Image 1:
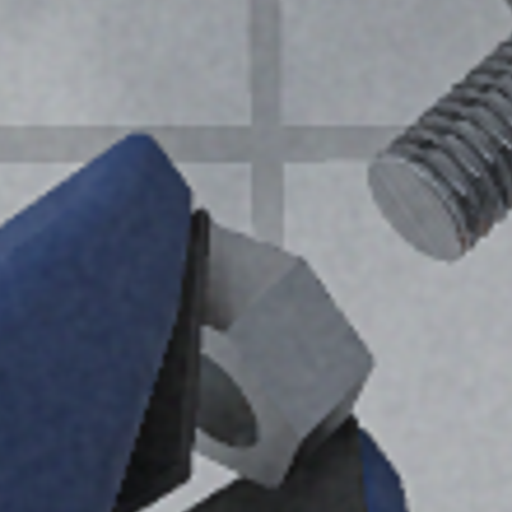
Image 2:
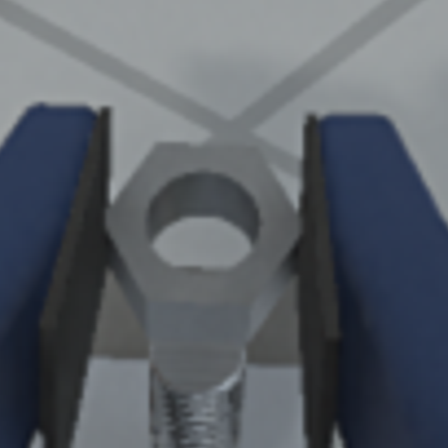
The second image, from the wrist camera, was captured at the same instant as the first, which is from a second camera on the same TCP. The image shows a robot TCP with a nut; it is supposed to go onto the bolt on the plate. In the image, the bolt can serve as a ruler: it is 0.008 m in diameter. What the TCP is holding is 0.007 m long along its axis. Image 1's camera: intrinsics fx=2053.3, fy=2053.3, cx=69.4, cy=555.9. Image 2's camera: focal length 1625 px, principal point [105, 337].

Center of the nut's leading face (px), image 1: [279, 317]
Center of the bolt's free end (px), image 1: [413, 212]
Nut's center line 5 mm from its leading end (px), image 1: [223, 373]
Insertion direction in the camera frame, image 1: [0.73, -0.66, 0.19]
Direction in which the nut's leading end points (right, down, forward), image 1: [0.67, -0.67, 0.32]
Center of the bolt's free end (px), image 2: [197, 352]
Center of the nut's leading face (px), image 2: [201, 264]
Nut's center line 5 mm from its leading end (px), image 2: [202, 233]
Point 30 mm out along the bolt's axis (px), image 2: [202, 104]
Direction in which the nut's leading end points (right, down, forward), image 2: [0.04, 0.41, 0.91]
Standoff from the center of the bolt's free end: 0.98 cm
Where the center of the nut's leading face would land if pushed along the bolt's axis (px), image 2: [200, 334]
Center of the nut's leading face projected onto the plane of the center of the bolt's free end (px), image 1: [397, 211]
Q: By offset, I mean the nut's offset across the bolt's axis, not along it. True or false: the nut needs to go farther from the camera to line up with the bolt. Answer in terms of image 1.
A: False
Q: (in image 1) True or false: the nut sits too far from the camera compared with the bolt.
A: True
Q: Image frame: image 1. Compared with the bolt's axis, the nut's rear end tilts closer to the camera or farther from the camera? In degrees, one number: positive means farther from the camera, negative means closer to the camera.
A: -8
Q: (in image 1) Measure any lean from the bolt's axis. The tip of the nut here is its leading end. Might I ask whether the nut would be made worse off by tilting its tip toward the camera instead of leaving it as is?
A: No
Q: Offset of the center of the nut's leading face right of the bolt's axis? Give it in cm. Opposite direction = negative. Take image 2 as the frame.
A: +0.02
